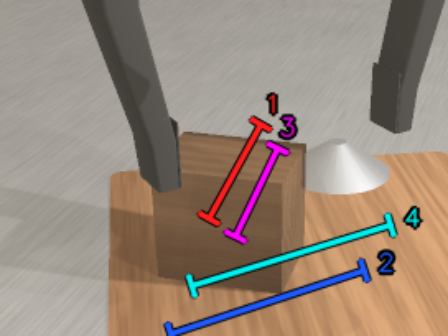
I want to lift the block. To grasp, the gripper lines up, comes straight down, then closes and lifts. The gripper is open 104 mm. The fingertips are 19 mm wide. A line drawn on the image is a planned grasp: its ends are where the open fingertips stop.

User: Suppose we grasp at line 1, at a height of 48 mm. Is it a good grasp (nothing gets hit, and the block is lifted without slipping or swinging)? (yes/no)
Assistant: yes
